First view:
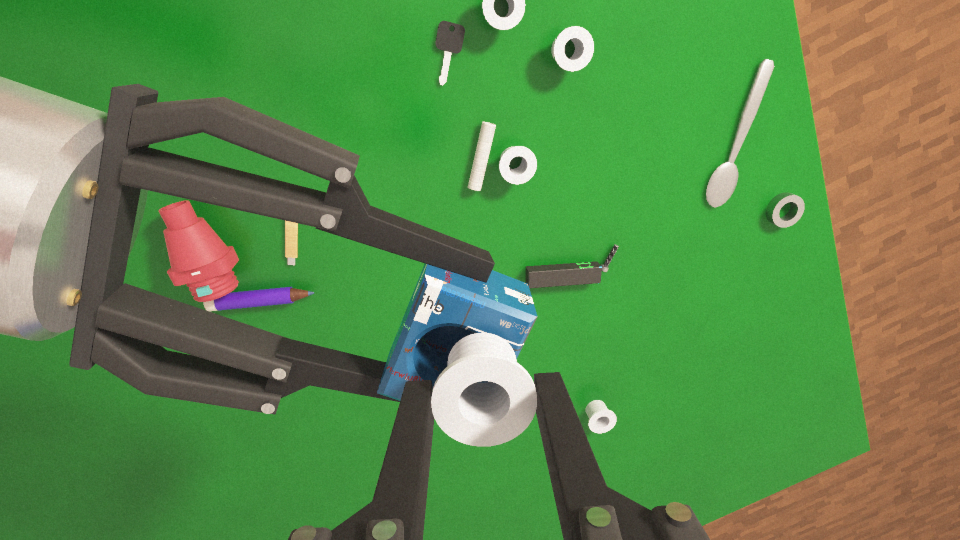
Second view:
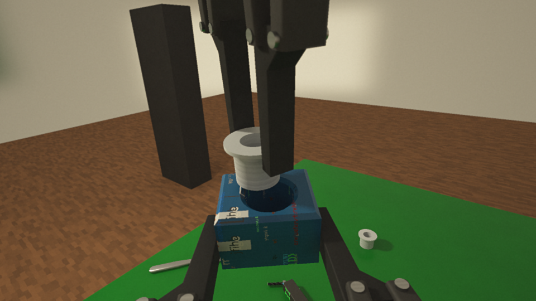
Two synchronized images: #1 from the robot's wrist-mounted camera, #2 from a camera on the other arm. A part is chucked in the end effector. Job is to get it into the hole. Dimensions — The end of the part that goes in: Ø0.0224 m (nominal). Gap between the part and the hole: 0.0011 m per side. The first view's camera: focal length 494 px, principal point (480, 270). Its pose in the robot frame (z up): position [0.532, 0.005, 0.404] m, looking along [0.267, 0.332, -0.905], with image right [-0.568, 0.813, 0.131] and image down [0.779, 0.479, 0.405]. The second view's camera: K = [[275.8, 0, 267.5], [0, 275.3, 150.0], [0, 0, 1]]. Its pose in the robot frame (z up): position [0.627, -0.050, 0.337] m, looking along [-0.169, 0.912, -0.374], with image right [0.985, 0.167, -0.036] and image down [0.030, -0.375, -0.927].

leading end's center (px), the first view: (482, 363)
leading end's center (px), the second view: (258, 177)
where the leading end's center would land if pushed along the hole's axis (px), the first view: (481, 358)
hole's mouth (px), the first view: (449, 361)
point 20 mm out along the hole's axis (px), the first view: (446, 397)
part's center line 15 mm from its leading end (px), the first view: (483, 389)
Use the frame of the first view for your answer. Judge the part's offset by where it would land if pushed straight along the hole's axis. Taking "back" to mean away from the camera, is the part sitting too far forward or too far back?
too far forward
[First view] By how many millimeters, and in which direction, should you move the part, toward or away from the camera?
1.3 mm away from the camera
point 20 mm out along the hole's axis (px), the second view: (267, 157)
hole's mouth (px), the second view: (269, 192)
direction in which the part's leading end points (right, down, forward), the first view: [-0.03, -0.35, 0.94]
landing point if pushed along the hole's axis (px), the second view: (258, 181)
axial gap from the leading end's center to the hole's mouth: 2.9 mm
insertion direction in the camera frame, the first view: [-0.02, -0.35, 0.94]
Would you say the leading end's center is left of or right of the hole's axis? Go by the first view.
right
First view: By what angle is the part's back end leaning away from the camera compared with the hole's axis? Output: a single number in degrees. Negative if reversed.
0
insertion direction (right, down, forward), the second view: [0.05, 0.87, 0.49]
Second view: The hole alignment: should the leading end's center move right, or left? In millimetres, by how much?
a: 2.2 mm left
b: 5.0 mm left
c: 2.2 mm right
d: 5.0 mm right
d
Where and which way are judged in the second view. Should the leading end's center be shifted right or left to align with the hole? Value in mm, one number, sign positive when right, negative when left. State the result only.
+5.0
